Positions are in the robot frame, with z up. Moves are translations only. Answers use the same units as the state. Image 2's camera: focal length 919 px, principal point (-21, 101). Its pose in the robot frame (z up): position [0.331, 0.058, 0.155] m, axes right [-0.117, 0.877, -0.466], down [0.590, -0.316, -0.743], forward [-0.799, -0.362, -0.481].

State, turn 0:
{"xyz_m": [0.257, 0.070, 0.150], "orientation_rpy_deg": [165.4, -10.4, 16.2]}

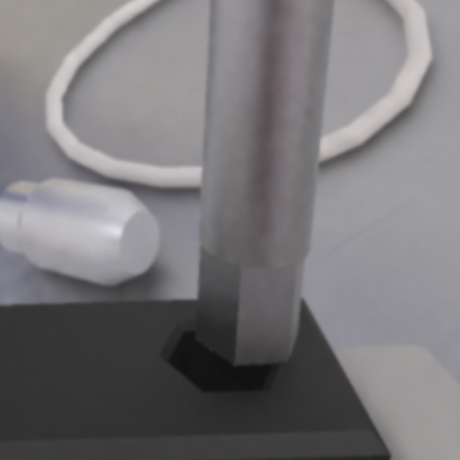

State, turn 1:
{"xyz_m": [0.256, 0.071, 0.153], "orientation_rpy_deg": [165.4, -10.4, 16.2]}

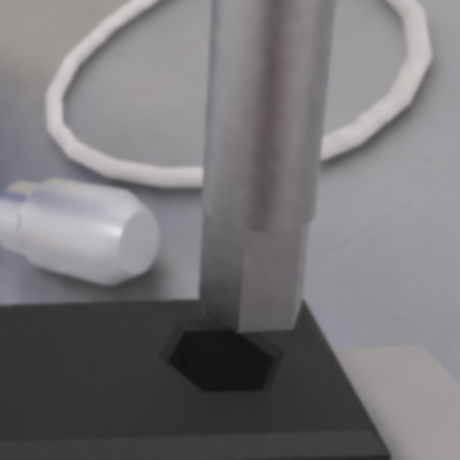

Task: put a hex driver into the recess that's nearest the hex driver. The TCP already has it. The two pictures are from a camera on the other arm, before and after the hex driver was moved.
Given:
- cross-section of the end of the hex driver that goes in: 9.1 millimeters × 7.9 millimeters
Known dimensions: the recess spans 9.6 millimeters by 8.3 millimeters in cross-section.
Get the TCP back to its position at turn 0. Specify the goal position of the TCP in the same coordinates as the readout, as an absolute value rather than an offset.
[0.257, 0.070, 0.150]
